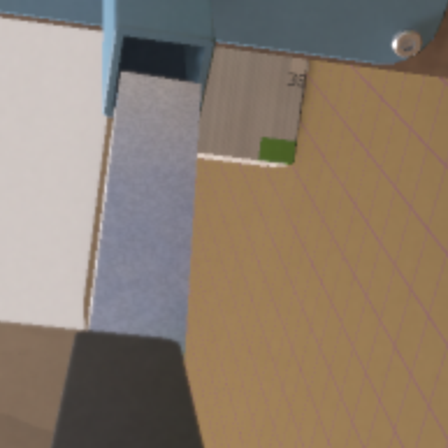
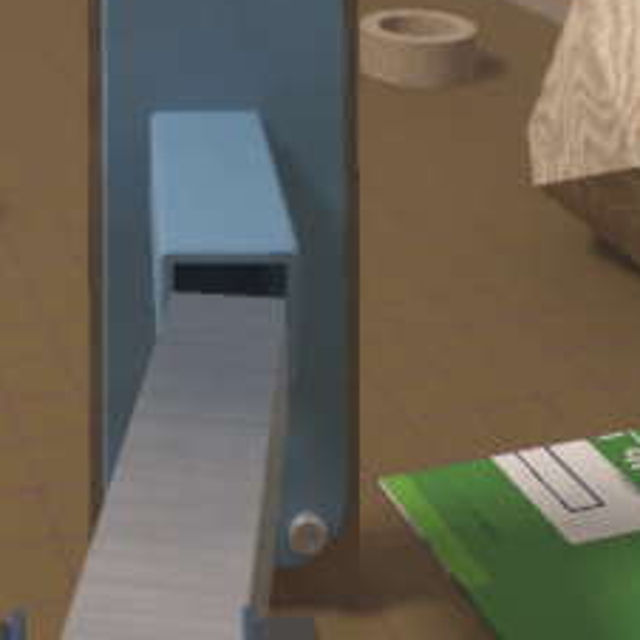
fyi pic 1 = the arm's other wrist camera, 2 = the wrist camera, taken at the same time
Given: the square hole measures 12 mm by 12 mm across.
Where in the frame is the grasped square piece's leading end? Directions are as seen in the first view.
(155, 108)

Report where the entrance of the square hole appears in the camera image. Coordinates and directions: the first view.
(157, 79)

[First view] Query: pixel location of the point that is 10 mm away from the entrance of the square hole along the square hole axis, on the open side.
(159, 115)

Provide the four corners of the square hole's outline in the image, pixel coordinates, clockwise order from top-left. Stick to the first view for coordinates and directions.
(123, 35), (205, 46), (190, 120), (111, 110)

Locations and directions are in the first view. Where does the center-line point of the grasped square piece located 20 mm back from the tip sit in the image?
(145, 207)

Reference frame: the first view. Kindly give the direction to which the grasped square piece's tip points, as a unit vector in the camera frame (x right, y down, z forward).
[0.07, -0.82, 0.57]

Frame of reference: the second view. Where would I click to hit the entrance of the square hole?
(230, 320)

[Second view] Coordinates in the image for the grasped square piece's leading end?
(229, 353)

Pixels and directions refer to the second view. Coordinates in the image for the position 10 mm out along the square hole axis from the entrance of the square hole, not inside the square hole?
(238, 372)

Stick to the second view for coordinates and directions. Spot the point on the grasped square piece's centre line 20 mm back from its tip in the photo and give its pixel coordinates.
(208, 460)

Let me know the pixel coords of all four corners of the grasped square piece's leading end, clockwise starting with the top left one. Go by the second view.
(172, 291), (286, 297), (287, 416), (173, 408)

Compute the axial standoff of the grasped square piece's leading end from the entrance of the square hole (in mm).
7

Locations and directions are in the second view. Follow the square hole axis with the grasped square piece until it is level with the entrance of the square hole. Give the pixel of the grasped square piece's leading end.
(224, 316)

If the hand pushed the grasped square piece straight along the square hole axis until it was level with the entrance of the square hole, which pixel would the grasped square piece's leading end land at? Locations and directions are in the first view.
(154, 82)

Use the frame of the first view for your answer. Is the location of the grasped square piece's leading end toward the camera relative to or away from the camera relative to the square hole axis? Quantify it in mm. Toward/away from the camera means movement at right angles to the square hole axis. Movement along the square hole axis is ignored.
1 mm away

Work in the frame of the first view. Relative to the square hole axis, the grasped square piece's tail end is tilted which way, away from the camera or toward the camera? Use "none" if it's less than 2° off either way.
away

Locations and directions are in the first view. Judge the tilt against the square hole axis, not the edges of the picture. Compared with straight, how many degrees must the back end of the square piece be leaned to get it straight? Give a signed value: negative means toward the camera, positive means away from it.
-9°

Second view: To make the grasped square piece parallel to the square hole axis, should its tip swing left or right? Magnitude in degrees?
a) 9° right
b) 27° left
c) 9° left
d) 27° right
c
